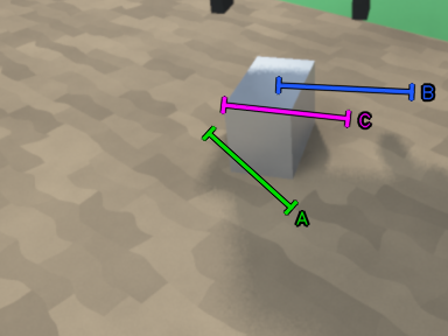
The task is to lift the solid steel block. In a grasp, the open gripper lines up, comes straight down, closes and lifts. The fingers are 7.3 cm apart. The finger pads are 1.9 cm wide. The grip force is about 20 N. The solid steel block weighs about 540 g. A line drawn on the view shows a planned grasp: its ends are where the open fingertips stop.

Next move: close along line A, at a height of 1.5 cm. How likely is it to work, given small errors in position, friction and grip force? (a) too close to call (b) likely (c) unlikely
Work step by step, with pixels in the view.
Open fingertips: [208, 133] and [290, 207]
Way in: clear.
The fingers overlap it by 2.4 cm from their tips.
They meet a corner or a slope.
That's too steep for friction to hold.
Answer: c
